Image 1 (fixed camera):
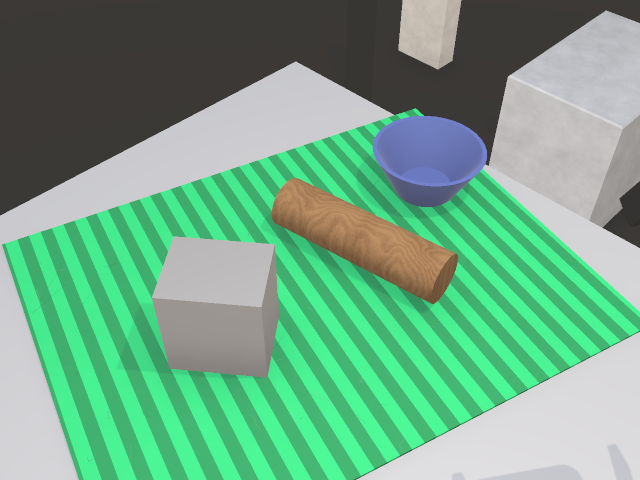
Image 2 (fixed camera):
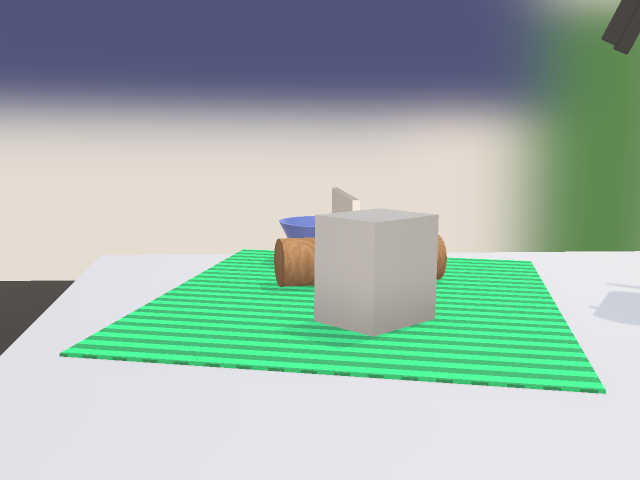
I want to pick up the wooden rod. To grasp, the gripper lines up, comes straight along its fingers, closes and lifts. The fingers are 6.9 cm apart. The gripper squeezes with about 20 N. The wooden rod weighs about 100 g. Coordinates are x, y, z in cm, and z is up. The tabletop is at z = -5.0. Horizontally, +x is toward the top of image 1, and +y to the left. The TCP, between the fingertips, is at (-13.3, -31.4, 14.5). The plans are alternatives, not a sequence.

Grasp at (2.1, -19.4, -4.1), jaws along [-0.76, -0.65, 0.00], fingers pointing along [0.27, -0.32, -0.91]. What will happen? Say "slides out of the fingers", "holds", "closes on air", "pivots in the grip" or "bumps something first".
bumps something first

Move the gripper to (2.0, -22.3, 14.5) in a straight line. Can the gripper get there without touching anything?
Yes.

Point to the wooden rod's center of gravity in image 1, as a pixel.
(361, 238)

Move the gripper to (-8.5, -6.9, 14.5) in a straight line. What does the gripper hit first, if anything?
Nothing

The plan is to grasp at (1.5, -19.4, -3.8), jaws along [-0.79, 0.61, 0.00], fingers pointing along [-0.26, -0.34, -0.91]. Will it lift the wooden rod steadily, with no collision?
Yes.

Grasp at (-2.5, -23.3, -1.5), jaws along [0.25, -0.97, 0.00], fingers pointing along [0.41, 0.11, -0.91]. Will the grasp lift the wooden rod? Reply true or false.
false

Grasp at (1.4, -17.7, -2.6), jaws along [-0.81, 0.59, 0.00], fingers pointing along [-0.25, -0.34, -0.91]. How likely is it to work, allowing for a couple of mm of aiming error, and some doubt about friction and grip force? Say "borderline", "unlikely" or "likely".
likely

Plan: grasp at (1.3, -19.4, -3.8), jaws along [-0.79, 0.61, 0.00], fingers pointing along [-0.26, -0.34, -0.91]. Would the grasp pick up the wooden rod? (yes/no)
yes

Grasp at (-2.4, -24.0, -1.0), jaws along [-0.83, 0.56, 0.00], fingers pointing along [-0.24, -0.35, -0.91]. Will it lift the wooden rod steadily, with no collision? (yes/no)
no

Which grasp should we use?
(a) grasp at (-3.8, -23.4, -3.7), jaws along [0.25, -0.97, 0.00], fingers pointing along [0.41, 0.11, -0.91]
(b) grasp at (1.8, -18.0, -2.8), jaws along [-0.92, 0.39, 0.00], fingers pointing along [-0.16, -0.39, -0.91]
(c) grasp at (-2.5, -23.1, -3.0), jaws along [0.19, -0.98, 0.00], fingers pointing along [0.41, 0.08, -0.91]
(b)
